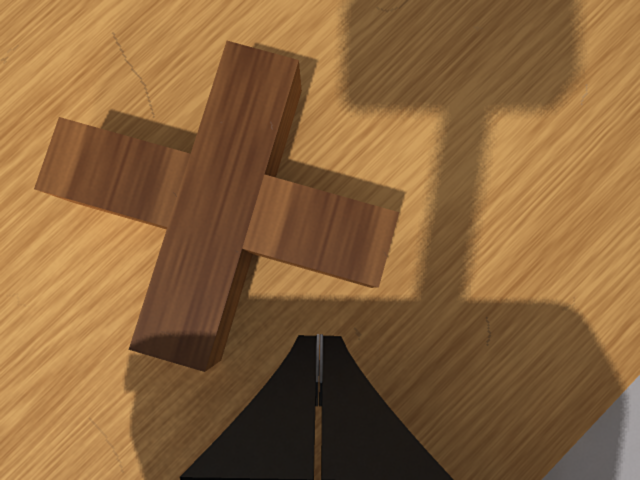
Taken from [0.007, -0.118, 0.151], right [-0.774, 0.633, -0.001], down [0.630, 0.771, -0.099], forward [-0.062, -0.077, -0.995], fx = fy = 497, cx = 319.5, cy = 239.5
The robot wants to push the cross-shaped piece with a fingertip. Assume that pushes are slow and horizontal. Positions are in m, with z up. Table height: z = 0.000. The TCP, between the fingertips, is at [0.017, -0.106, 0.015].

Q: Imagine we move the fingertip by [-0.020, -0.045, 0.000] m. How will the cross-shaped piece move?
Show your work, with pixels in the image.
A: The push goes from [319, 346] to [273, 172].
In the image, it goes mostly up.
The center of mass is at [223, 207]. Projected to the push's height, it's at [220, 204].
The push's line passes right of the center of mass.
Pushing up, right of the center of mass, turns it counterclockwise.
Answer: It slides, and turns counterclockwise by about 25° (seen from above).
